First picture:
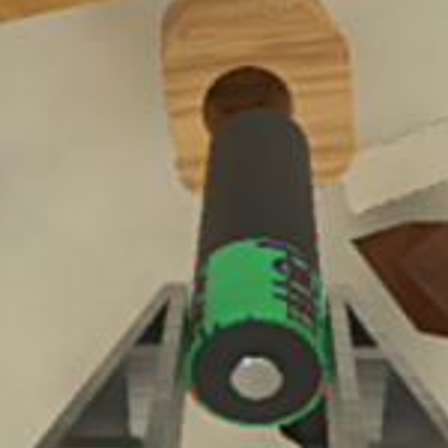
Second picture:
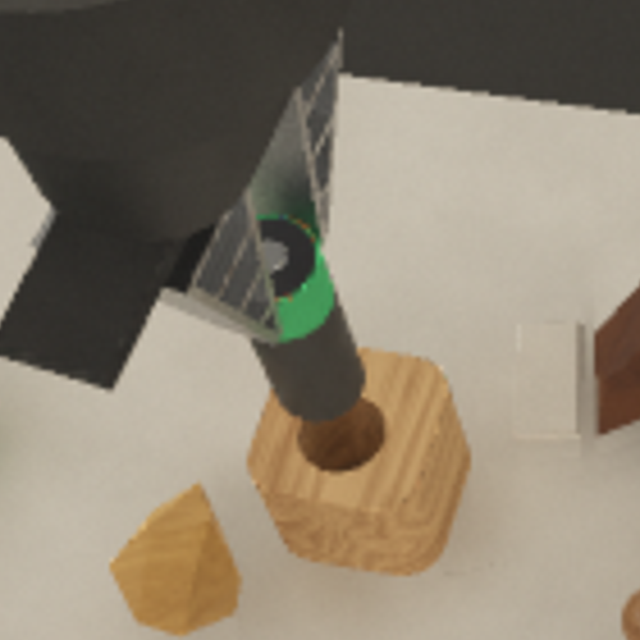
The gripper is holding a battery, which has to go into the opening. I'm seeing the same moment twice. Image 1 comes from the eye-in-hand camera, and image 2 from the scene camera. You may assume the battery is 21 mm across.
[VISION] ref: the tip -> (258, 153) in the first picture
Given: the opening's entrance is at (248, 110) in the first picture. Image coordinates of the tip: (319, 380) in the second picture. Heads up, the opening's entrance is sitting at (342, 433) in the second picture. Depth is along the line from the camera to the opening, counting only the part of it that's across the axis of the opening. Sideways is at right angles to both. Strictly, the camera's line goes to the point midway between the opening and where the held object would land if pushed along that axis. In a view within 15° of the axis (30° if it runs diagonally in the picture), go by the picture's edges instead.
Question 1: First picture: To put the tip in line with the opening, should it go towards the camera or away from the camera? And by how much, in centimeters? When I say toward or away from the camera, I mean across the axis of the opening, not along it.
0.0 cm
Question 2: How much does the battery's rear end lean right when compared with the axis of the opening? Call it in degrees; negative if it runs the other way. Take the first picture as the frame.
-6
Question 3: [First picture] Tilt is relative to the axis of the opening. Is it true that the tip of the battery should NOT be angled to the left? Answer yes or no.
no
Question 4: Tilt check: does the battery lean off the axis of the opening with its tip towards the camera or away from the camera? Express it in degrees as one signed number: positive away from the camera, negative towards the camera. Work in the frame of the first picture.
-4
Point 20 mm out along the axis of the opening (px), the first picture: (255, 141)
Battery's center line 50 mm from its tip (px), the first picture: (257, 293)
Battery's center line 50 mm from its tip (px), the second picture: (284, 296)
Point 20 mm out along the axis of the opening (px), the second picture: (326, 395)
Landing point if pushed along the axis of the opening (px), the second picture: (342, 433)
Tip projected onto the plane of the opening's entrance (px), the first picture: (248, 110)
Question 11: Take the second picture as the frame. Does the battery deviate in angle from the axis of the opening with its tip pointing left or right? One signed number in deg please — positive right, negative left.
0
